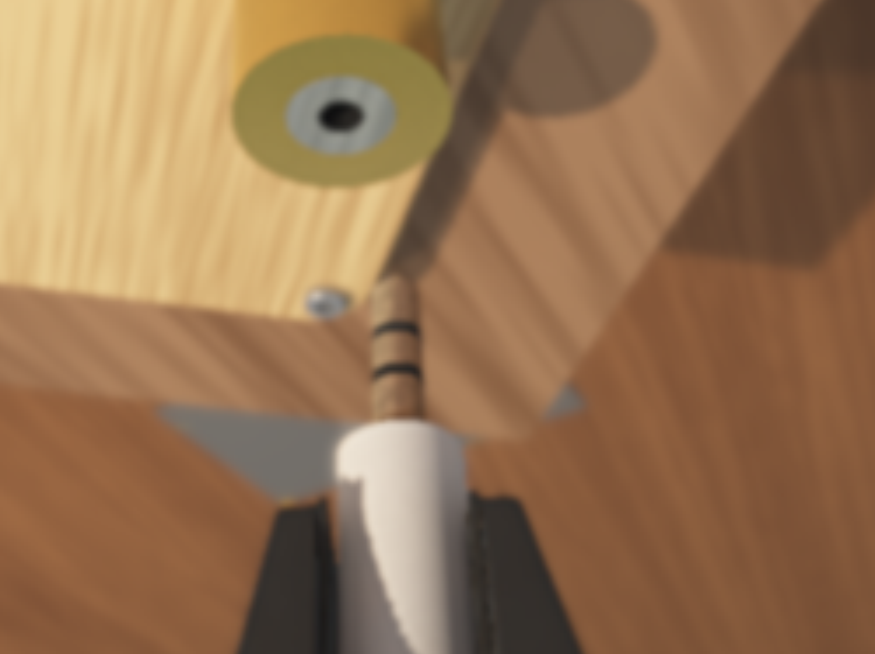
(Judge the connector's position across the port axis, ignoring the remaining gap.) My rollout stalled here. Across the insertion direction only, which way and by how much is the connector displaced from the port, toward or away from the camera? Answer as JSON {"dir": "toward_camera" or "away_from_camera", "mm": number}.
{"dir": "toward_camera", "mm": 1}
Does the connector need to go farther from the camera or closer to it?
Farther from the camera, by 1 mm.
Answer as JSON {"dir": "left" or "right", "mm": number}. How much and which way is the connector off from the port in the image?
{"dir": "right", "mm": 4}
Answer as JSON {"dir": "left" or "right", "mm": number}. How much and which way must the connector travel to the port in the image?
{"dir": "left", "mm": 4}
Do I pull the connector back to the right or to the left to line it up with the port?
left
